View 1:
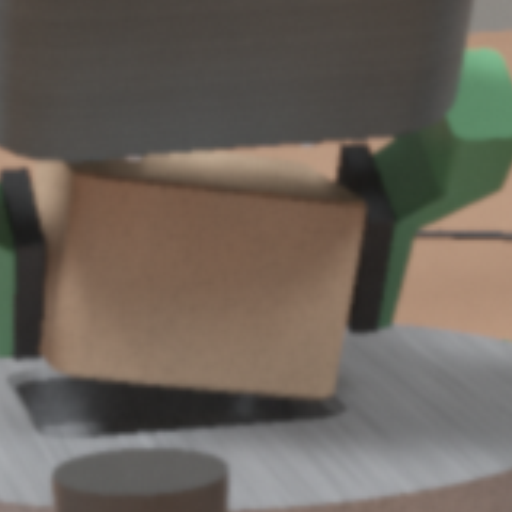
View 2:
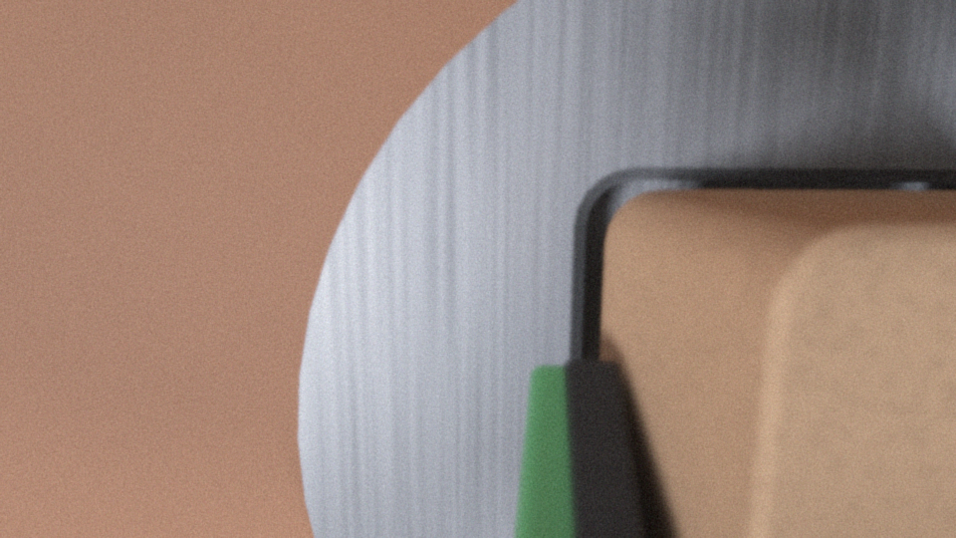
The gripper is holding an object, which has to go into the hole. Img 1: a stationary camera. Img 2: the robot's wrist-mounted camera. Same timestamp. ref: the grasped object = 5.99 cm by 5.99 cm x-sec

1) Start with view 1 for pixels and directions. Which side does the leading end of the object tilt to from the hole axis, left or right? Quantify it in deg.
Left, 10°

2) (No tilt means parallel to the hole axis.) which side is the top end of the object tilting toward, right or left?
right

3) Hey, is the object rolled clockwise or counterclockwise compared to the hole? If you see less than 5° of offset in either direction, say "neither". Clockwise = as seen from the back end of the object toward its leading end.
neither

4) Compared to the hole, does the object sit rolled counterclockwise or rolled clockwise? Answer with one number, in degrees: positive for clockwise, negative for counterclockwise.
0

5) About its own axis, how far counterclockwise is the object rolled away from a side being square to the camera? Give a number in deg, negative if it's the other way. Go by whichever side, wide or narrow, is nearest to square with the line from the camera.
+12

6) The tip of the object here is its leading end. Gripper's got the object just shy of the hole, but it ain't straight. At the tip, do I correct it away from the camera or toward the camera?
Away

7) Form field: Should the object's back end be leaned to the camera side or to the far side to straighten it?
The back end should be leaned 2° to the camera side.

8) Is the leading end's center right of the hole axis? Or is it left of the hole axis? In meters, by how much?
Left, 0.0001 m

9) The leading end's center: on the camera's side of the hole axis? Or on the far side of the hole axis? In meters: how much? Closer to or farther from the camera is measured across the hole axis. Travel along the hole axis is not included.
Camera's side, 0.0002 m
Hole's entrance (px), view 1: x=170, y=392
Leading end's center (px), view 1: x=169, y=357
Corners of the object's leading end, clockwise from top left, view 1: x=16, y=316, x=271, y=342, x=334, y=401, x=54, y=374
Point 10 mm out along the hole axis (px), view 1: x=169, y=346
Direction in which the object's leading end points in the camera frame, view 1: [-0.12, 0.92, 0.36]
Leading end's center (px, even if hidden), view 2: x=805, y=407
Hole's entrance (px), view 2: x=785, y=386
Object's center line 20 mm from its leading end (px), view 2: x=913, y=476
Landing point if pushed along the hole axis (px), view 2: x=784, y=387
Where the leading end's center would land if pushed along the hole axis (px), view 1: x=170, y=392
